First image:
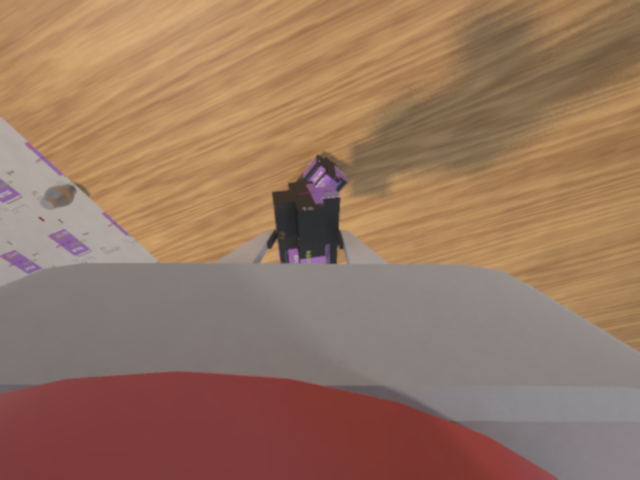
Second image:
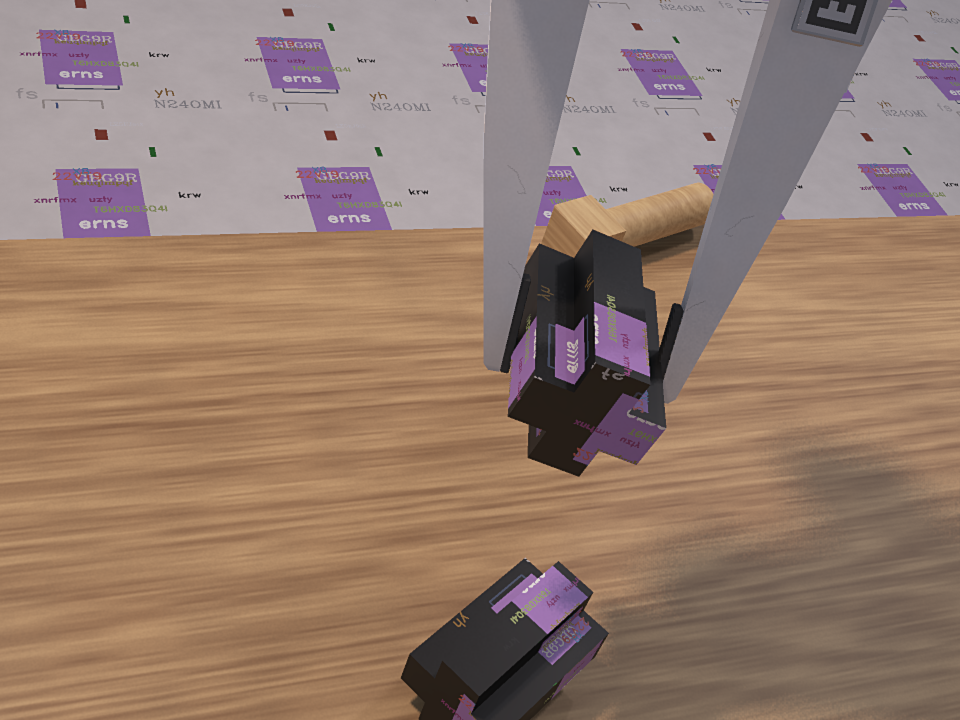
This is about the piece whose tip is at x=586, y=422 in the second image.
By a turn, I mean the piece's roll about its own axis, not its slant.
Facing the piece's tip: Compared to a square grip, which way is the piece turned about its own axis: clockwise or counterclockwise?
Clockwise
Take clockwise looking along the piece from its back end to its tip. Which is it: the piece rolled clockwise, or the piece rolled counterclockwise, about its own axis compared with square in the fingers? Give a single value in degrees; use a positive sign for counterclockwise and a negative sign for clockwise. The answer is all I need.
+13
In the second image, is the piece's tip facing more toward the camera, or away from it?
Toward
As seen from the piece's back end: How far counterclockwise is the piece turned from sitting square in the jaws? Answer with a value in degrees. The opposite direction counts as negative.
+13
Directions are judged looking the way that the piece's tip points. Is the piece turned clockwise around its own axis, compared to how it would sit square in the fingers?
No
